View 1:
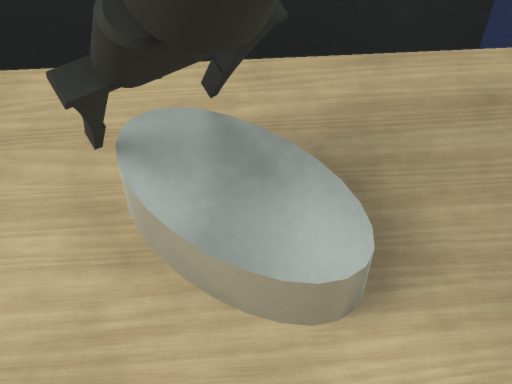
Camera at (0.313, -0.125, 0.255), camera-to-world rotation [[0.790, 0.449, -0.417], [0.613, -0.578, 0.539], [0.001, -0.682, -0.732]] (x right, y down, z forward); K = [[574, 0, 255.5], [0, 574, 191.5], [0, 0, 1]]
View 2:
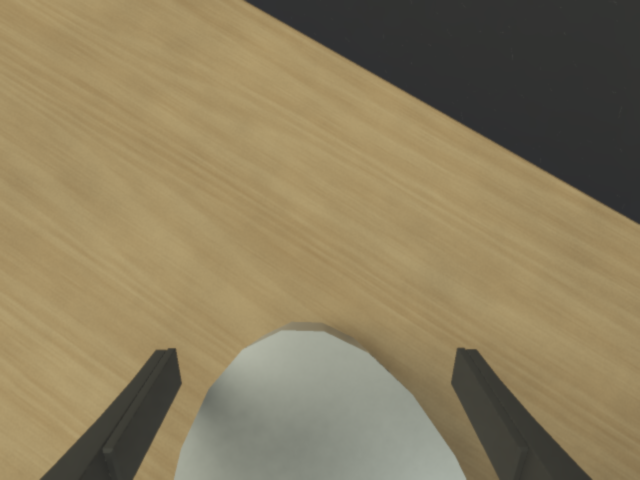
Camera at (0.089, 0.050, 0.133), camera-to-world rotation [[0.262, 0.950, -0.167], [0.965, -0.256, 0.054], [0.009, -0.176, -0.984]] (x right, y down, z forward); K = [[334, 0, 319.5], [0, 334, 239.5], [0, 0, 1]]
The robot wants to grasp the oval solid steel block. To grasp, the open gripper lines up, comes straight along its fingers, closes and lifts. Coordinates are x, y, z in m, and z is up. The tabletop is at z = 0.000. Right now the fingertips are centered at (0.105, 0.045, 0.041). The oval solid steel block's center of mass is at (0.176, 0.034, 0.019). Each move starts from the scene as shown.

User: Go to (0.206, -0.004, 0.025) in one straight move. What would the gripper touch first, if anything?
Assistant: The oval solid steel block

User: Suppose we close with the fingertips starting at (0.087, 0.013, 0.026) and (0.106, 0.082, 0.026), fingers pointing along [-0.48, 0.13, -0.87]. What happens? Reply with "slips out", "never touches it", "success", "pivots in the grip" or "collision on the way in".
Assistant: slips out

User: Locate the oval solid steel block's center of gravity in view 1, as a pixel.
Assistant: (236, 206)

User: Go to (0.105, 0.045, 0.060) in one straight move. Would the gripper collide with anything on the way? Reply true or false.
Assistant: false

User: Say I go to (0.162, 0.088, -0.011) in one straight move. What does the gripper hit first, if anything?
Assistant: The oval solid steel block

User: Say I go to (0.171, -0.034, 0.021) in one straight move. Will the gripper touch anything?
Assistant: Yes.
